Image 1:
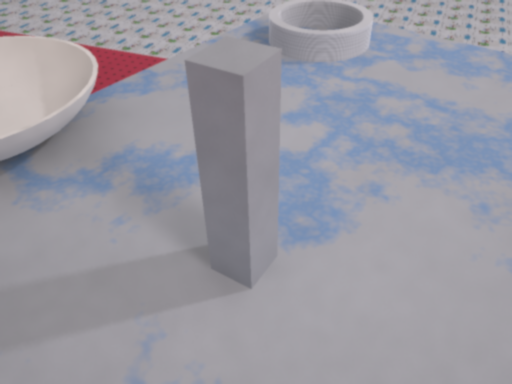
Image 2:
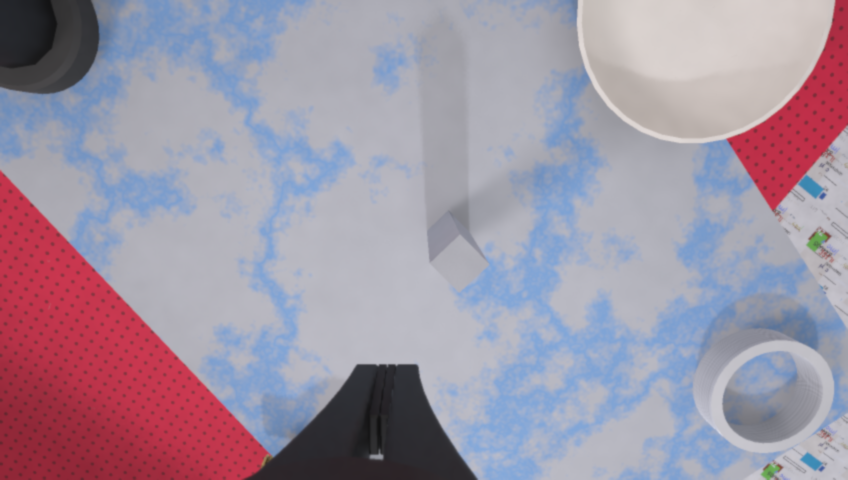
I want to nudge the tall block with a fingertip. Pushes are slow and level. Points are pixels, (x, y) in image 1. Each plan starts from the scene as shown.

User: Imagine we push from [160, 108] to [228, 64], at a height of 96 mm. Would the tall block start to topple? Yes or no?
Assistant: Yes

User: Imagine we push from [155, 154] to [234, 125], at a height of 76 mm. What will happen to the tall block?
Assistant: It starts to tip over.
